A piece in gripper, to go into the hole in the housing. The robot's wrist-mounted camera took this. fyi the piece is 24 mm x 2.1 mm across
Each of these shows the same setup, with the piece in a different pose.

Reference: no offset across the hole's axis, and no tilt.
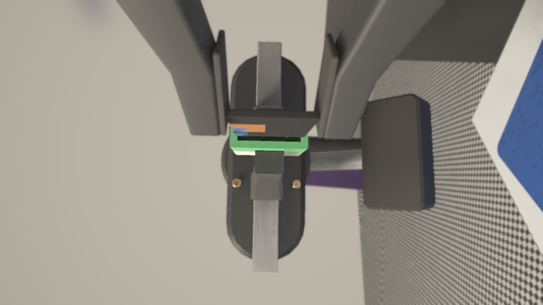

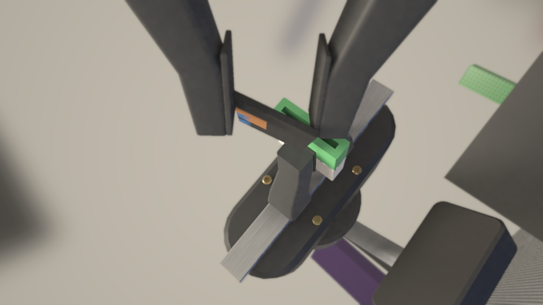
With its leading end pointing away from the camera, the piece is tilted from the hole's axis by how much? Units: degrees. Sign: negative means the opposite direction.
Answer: 14.9
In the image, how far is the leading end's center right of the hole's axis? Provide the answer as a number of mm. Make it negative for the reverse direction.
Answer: -13.4
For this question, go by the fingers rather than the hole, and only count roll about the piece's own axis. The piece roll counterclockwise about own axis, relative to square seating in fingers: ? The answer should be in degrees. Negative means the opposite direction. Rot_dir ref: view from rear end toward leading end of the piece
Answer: -24.7
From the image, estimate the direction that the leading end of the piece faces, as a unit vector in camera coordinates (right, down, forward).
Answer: [-0.03, 0.10, 0.99]

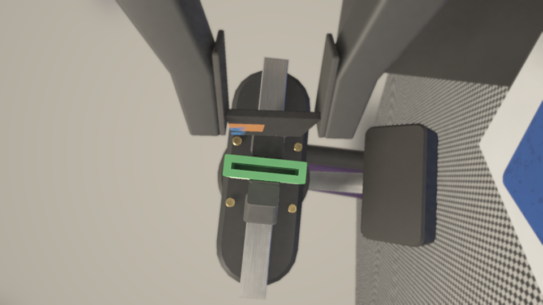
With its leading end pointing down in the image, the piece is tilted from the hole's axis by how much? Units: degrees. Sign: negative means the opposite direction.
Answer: -0.5
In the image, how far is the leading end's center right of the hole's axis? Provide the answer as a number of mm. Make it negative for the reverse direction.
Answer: 0.4
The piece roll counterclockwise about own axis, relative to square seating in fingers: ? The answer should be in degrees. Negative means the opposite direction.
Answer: 0.0
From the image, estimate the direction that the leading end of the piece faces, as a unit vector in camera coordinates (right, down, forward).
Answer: [-0.08, 0.09, 0.99]

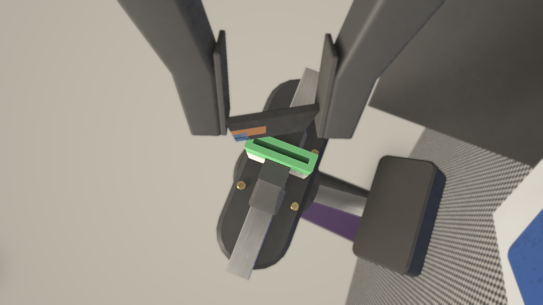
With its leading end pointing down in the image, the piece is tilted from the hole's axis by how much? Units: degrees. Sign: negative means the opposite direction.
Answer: -3.8
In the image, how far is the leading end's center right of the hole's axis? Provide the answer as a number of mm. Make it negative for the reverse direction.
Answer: -4.6
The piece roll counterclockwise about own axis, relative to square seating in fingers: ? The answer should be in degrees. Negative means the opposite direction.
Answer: 10.4
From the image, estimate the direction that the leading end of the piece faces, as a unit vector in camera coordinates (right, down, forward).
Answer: [-0.03, 0.10, 0.99]

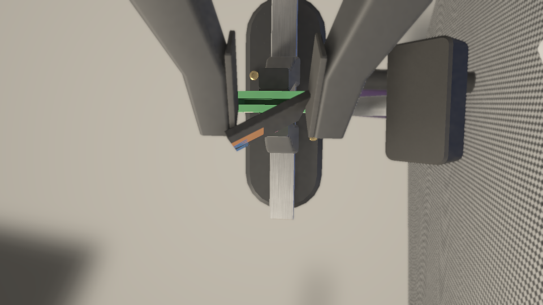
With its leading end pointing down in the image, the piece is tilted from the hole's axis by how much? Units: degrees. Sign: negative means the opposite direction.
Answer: 12.2
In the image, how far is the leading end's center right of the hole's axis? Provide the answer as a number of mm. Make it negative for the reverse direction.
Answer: -0.1
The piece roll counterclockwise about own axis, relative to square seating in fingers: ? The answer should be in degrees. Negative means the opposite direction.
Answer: 28.2
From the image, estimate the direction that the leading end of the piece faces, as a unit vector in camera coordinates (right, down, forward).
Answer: [-0.03, 0.10, 0.99]

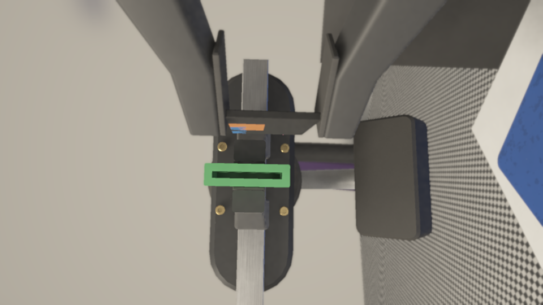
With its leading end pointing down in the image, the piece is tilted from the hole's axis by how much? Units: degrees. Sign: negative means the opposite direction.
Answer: -1.9
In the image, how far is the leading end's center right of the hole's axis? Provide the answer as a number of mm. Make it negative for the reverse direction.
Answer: 7.0
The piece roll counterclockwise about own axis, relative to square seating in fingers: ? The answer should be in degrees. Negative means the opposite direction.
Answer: 0.0
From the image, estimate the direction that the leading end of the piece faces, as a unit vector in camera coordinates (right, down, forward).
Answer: [-0.06, 0.06, 1.00]
